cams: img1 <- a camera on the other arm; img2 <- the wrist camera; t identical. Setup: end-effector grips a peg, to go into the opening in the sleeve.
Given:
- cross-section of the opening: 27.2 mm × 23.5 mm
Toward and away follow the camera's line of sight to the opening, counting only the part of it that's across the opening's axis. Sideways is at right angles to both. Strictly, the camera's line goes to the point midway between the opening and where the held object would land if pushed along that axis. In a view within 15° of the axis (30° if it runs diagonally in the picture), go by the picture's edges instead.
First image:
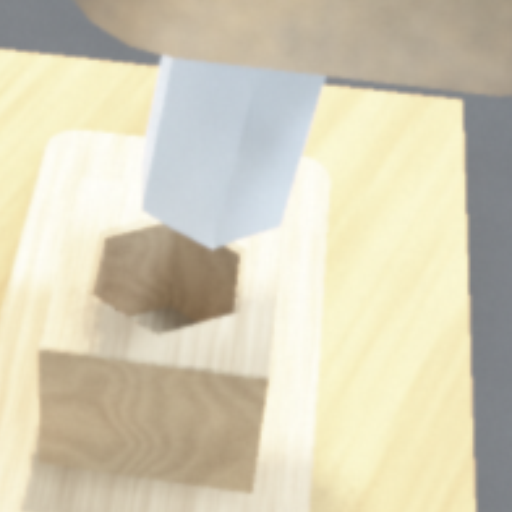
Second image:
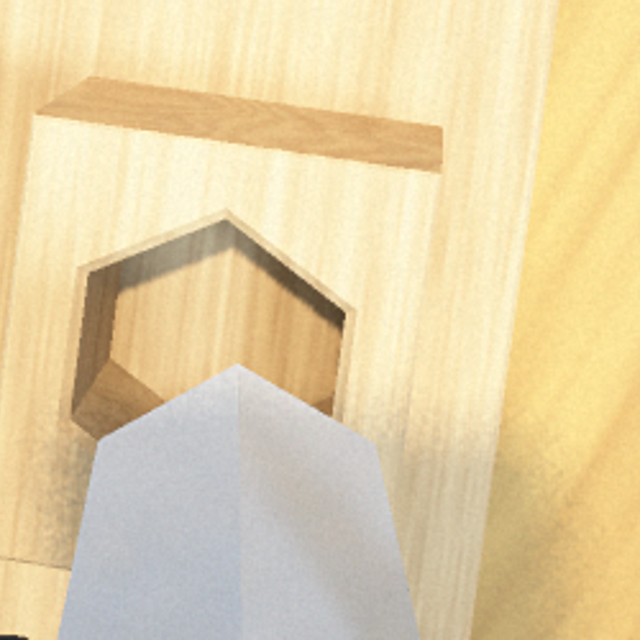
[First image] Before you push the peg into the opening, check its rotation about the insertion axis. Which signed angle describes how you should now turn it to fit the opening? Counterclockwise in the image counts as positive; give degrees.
-7°
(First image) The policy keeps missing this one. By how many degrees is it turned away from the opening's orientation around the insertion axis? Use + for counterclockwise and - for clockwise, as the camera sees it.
7°
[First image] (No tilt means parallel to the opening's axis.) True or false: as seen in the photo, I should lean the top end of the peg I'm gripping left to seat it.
True
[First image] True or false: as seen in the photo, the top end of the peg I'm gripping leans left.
False
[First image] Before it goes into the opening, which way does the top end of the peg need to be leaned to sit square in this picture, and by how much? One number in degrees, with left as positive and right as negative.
6°
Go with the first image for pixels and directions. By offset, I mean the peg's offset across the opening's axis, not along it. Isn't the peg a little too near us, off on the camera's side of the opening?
Yes
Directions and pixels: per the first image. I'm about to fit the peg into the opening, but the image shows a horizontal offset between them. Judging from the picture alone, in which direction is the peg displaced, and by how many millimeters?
Right, 6 mm.
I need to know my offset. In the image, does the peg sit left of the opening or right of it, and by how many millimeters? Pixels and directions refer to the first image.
Right of it, 6 mm
